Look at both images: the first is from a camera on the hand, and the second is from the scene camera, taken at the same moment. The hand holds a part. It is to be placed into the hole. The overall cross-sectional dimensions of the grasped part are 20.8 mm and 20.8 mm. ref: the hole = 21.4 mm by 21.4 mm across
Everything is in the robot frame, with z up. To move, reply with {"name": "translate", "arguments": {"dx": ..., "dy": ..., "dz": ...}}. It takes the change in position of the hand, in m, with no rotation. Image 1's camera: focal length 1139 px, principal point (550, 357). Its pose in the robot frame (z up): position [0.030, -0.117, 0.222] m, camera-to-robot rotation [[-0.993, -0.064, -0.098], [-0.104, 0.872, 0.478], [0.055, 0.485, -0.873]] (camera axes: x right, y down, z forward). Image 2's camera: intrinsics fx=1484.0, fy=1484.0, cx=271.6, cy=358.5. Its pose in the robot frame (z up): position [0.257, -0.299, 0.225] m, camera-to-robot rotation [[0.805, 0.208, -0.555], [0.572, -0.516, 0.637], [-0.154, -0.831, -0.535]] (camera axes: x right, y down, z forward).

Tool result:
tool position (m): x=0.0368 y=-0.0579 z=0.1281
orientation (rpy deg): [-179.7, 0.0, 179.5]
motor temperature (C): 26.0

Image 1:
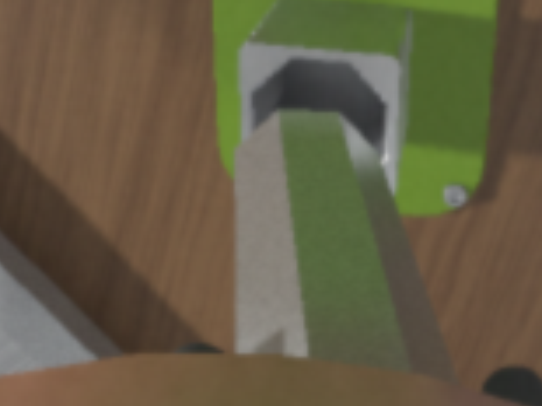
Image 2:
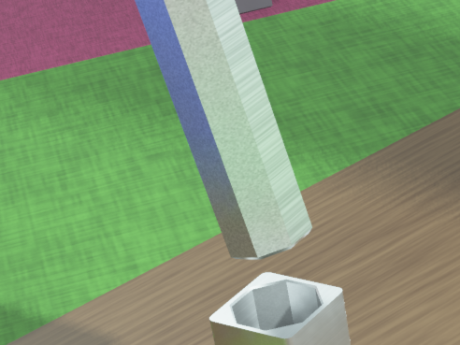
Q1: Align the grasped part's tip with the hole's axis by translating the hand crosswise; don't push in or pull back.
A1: {"name": "translate", "arguments": {"dx": 0.0002, "dy": -0.0025, "dz": 0.0000}}
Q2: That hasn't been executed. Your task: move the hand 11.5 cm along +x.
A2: {"name": "translate", "arguments": {"dx": 0.1150, "dy": 0.0000, "dz": 0.0000}}
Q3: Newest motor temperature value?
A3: 26.0 C
